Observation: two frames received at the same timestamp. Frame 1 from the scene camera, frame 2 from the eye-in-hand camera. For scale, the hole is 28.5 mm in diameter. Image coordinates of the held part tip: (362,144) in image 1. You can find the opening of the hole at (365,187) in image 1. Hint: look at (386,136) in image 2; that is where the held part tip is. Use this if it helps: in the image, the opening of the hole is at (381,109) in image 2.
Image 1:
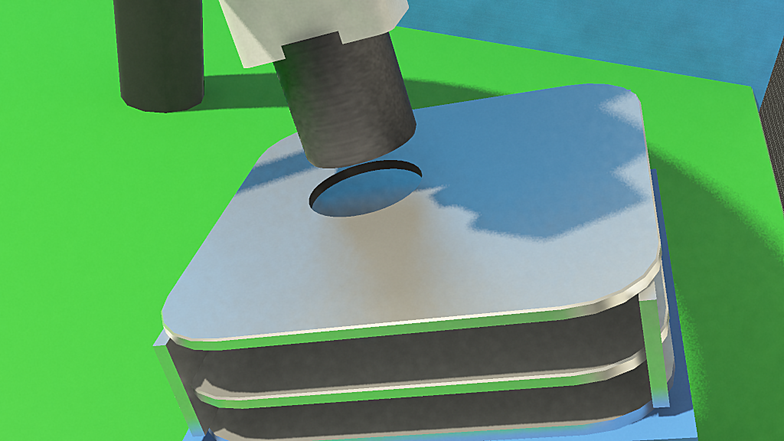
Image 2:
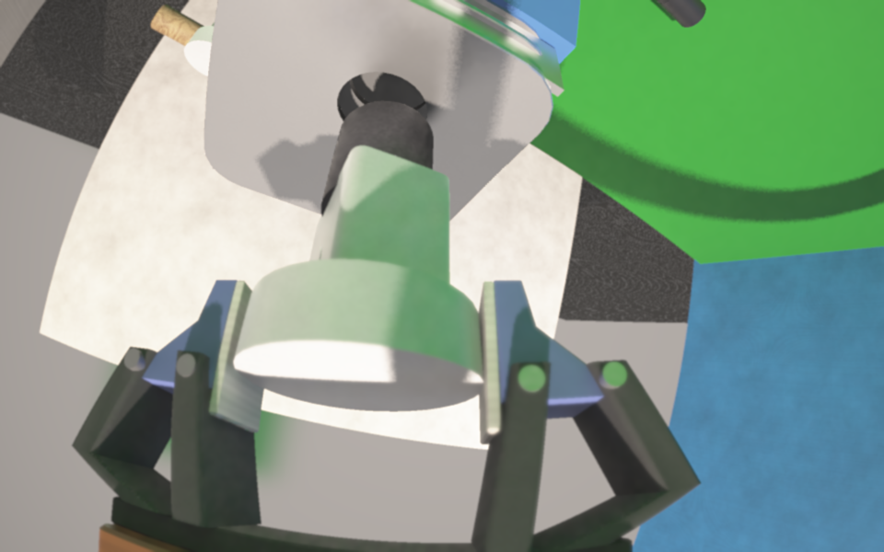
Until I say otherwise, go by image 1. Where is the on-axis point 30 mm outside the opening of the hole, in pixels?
(332,72)
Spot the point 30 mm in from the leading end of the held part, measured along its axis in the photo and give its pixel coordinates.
(323,25)
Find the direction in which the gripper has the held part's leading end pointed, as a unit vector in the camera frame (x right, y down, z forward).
[0.29, 0.88, 0.38]
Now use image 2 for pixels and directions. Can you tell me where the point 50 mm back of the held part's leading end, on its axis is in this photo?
(367,285)
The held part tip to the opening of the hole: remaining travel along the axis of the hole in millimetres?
9.3 mm
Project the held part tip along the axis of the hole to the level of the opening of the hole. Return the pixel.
(392,117)
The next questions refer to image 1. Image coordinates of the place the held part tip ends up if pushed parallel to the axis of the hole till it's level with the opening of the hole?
(372,178)
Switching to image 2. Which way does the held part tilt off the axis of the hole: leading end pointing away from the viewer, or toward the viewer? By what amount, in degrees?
away, 3°
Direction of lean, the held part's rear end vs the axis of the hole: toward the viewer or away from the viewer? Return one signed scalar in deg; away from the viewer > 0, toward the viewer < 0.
-3
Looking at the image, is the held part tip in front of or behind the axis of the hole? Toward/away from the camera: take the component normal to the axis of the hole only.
behind
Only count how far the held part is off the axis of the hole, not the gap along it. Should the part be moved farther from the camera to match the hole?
No
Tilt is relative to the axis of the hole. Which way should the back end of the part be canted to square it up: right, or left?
It should be canted left.
